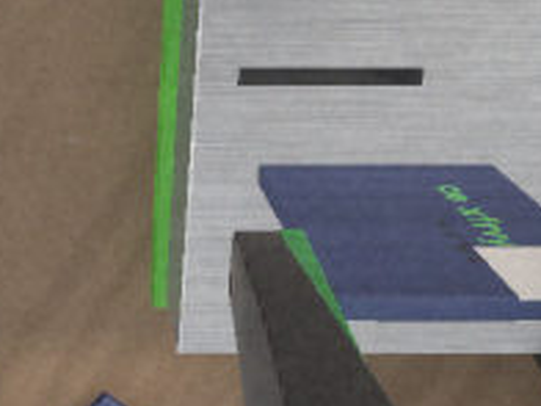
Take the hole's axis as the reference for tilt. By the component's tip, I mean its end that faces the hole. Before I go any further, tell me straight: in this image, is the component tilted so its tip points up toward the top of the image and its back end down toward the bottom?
No
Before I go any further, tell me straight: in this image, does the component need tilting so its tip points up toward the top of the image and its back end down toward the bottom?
Yes
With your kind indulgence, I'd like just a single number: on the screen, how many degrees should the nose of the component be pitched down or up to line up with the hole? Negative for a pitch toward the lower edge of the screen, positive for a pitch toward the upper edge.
+5°
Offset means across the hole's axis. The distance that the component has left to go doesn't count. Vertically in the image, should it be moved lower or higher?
Lower
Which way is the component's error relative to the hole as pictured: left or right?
Left
